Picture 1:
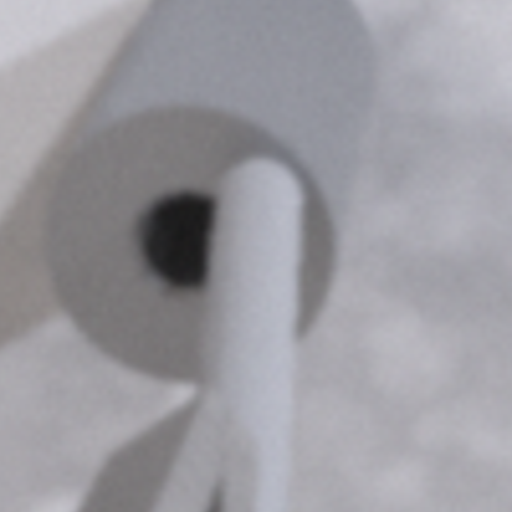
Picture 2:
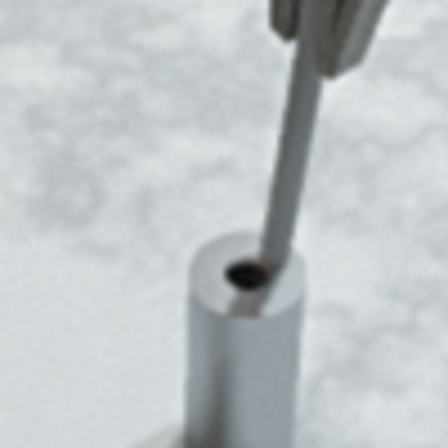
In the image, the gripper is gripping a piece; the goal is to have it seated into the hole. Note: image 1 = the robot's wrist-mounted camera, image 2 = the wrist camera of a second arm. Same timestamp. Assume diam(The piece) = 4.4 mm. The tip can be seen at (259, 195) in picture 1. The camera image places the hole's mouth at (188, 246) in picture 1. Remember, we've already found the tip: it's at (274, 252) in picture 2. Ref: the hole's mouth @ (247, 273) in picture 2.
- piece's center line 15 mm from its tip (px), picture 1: (249, 326)
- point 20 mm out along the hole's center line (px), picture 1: (128, 408)
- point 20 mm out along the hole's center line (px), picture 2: (254, 147)
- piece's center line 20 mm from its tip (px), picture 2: (297, 132)
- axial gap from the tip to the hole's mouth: 0.3 mm
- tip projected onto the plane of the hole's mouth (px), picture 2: (274, 254)
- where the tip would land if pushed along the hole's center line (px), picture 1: (260, 193)
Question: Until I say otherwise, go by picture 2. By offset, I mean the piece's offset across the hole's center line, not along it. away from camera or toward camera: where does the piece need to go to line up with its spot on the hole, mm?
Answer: toward camera, 3.6 mm
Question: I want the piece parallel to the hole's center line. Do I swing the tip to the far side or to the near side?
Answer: near side
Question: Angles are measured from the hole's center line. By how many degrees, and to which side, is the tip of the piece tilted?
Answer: 5° to the left
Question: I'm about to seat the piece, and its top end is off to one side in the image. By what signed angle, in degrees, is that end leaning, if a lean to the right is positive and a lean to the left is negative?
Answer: 5°
